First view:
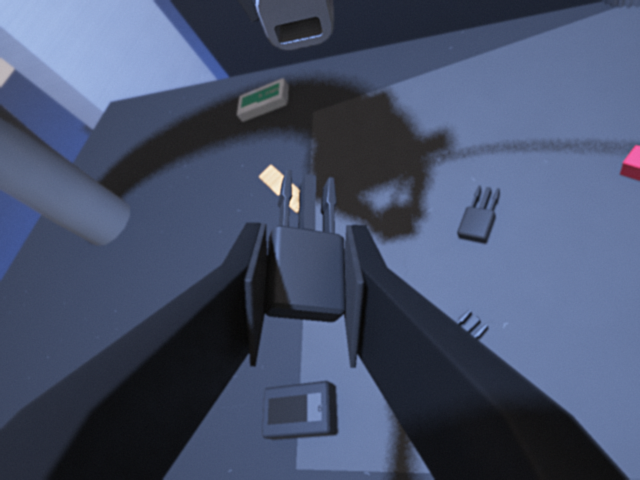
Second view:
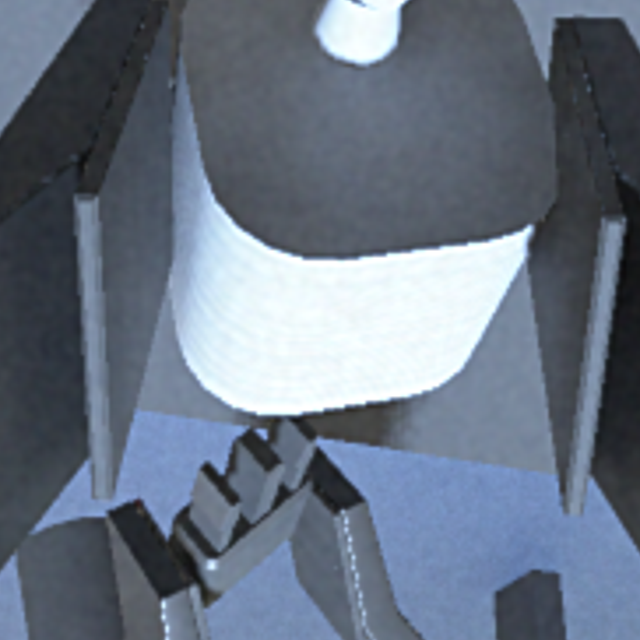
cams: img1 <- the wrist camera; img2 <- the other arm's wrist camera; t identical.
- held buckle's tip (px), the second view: [259, 451]
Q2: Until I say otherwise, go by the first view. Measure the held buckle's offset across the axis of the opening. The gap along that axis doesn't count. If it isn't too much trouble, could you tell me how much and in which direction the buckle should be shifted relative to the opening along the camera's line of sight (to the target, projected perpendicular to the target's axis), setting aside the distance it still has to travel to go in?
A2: 1.2 mm toward the camera
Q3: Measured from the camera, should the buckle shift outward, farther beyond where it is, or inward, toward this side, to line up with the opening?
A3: Inward
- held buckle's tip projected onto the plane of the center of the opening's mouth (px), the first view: [310, 34]
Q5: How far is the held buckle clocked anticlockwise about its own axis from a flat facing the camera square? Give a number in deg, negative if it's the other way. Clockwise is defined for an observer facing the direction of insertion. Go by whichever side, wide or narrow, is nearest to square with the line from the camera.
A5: -14
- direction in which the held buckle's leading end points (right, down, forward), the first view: [0.01, -0.88, 0.48]
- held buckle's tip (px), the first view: [307, 180]
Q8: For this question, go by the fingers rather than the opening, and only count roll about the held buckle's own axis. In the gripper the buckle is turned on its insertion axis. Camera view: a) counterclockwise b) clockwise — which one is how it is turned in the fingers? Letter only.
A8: b
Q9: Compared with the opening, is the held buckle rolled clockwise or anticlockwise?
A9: clockwise
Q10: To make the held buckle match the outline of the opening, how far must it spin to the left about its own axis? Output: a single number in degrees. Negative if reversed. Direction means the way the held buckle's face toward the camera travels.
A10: 30
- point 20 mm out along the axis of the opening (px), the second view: [277, 310]
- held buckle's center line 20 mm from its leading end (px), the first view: [306, 238]
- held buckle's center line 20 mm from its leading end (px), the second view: [244, 501]
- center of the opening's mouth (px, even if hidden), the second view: [303, 215]
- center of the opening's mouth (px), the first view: [298, 30]
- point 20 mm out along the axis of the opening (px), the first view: [297, 66]
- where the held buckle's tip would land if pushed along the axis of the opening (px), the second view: [342, 186]
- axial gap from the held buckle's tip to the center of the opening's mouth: 0.0693 m
